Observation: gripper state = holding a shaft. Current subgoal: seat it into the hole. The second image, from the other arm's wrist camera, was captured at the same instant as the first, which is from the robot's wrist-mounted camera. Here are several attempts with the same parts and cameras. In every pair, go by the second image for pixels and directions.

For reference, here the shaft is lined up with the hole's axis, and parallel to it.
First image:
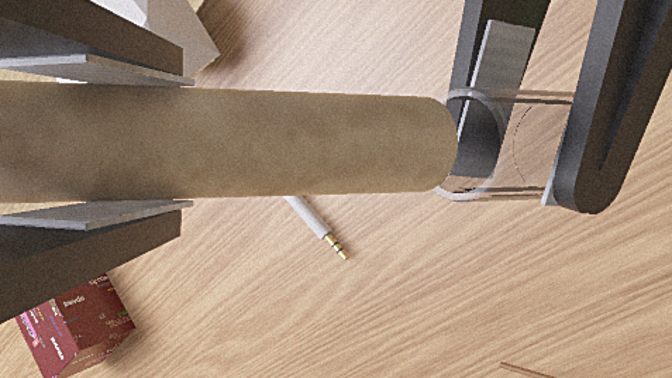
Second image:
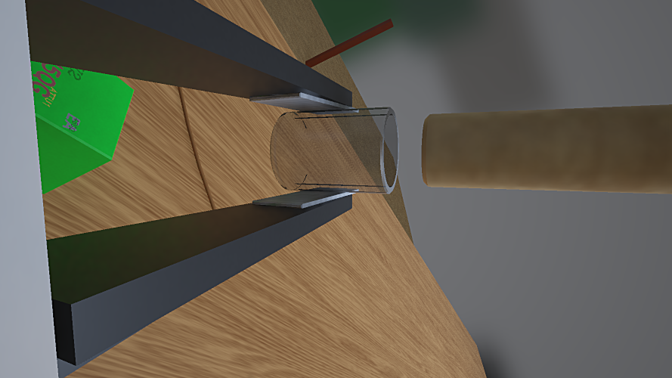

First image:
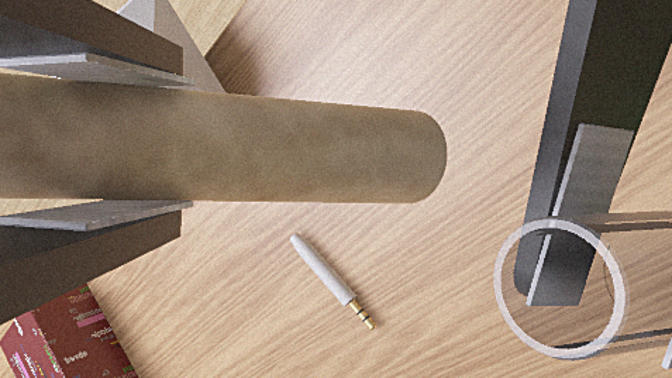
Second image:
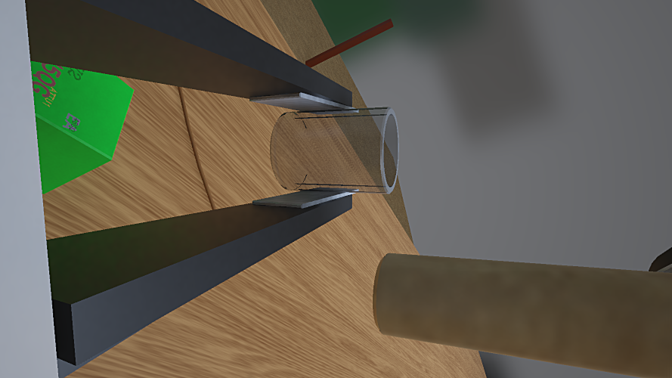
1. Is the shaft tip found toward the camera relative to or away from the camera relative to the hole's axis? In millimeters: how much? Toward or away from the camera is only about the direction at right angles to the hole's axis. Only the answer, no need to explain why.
7 mm toward
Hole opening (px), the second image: (391, 151)

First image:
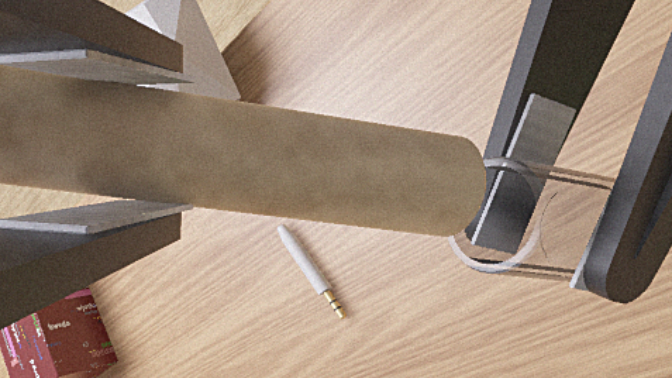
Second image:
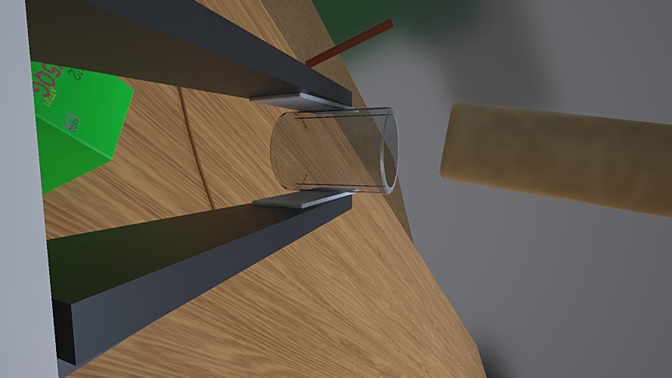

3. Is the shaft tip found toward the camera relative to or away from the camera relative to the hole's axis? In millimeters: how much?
4 mm toward
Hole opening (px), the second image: (391, 151)

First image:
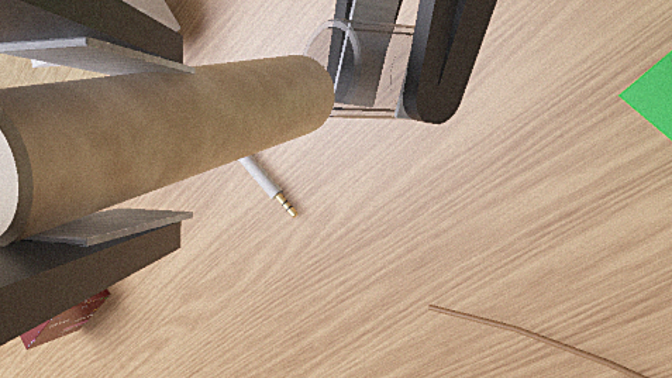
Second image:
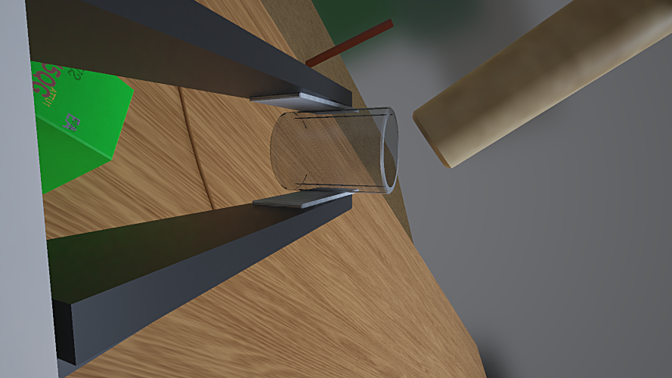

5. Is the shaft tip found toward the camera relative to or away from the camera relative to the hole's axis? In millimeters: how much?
6 mm away
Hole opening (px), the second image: (391, 151)

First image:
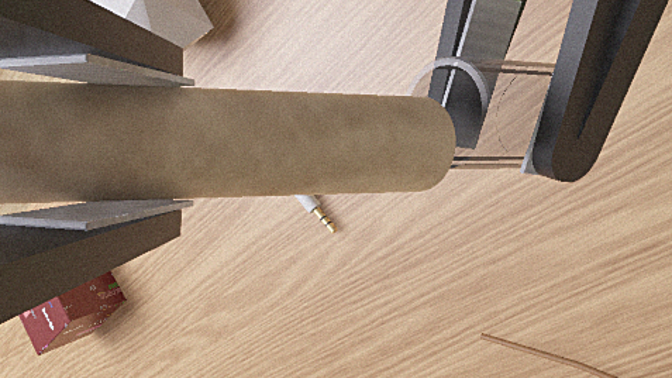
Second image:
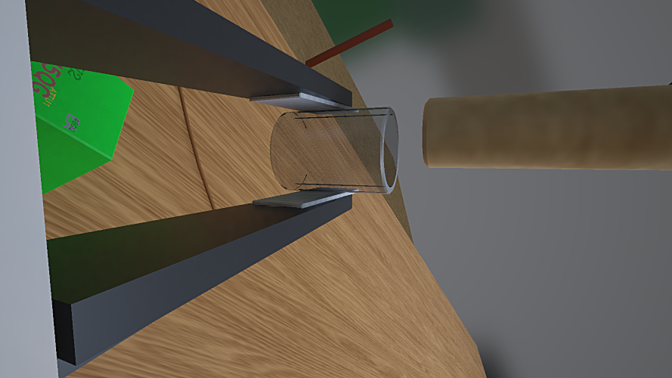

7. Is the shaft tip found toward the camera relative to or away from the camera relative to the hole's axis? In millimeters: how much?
5 mm away
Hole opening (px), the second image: (391, 151)
